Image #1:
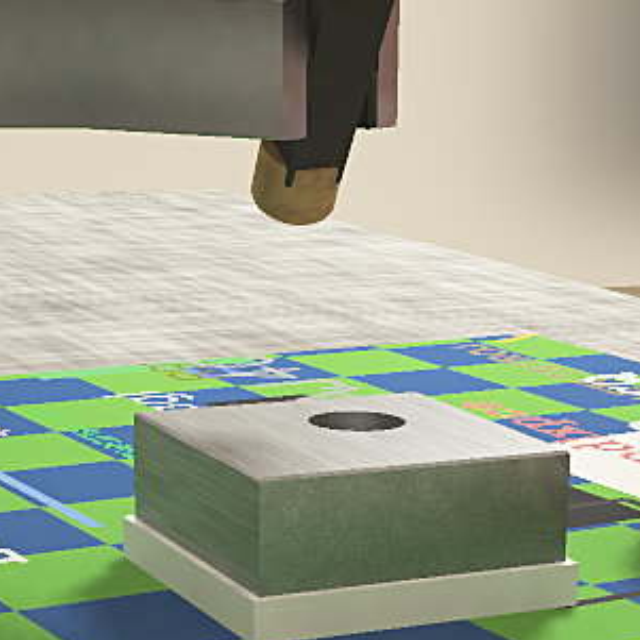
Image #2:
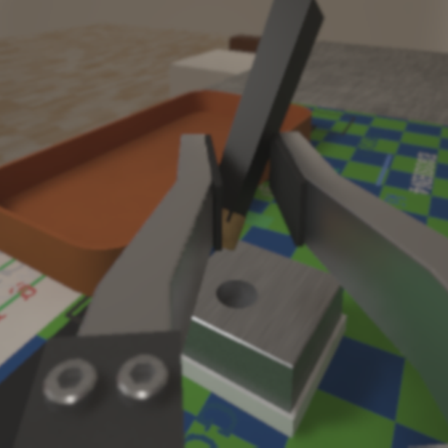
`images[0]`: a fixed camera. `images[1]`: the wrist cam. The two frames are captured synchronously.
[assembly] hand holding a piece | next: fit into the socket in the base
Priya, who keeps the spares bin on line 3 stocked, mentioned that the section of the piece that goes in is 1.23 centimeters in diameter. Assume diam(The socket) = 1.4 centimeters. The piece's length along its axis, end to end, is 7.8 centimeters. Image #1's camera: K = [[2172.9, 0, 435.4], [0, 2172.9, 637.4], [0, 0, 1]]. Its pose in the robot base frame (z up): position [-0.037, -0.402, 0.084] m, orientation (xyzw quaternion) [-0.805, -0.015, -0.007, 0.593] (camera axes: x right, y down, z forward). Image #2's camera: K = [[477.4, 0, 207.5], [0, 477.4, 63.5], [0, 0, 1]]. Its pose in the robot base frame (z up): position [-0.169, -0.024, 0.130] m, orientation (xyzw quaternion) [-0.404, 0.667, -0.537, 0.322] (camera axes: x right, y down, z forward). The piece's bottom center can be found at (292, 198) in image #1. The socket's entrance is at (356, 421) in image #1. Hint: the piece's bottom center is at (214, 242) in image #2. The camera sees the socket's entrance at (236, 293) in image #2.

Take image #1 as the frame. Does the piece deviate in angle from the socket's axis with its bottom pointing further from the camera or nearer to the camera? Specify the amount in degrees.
32 deg further

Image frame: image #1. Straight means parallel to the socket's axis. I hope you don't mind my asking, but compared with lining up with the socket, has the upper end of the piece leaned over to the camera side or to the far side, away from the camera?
Camera side

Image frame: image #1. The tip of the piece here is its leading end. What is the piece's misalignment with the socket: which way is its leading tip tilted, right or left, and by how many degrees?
Left, 10 degrees

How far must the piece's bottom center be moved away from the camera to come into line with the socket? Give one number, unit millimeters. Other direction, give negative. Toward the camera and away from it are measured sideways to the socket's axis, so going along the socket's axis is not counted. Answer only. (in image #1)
-15.1

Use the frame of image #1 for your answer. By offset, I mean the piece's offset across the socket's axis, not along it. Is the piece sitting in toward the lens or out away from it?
out
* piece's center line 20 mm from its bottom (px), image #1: (317, 85)
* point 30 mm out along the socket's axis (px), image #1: (360, 207)
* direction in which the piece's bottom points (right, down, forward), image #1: [-0.22, 0.63, 0.74]
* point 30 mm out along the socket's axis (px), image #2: (238, 211)
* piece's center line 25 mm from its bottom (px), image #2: (244, 159)
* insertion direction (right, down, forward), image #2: [0.00, 0.98, 0.22]
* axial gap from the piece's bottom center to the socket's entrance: 29.4 mm
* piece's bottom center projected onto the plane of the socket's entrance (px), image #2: (213, 330)
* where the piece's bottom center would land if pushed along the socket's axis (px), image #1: (290, 399)

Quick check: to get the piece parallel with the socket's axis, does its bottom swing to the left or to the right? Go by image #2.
right

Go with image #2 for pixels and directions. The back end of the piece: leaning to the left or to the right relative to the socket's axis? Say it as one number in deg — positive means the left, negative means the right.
-20
